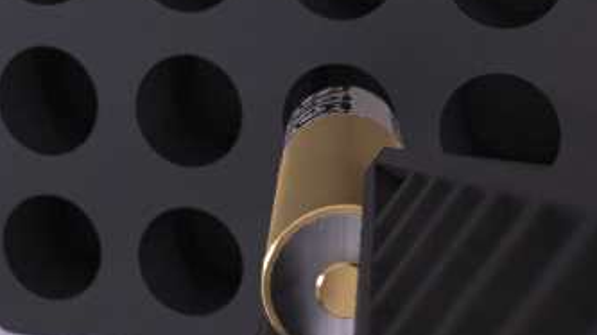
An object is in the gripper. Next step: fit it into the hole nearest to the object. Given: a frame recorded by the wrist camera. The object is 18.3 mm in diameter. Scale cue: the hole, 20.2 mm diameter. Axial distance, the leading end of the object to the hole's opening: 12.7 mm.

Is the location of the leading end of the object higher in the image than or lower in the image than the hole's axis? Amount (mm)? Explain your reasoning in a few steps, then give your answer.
Tip at (343, 142), hole at (338, 122)
Gap along the axis ≈ 12.7 mm
Pushed straight in, it lands at (365, 125)
Its miss has a component of 1.8 px toward the bottom of the picture
Scale that way ≈ 5.83 px/mm
Offset = 1.8 / 5.83 = 0.3 mm
Answer: 0.3 mm lower

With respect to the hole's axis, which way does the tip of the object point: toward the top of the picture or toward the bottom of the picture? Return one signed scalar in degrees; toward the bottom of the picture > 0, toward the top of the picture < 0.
-1

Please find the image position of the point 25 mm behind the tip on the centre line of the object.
(344, 185)

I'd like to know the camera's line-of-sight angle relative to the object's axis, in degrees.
14

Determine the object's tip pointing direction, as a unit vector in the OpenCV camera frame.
[-0.04, -0.18, 0.98]

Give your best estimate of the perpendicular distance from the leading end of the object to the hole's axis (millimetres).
4.6
